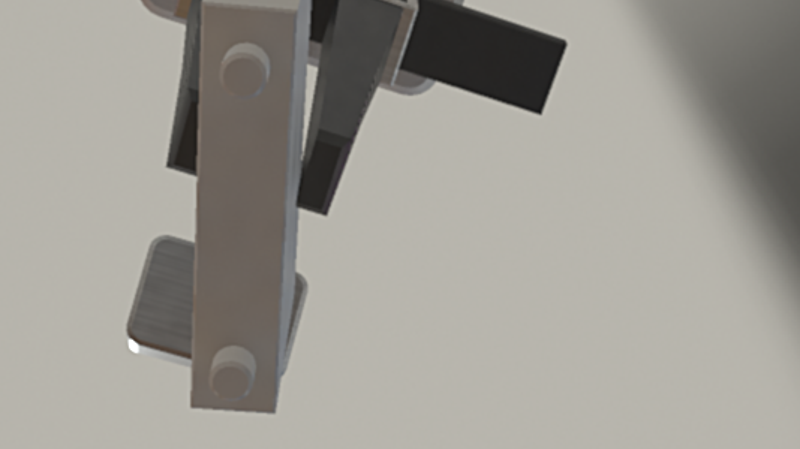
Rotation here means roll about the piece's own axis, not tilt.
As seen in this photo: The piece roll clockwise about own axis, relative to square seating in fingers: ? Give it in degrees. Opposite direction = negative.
-13
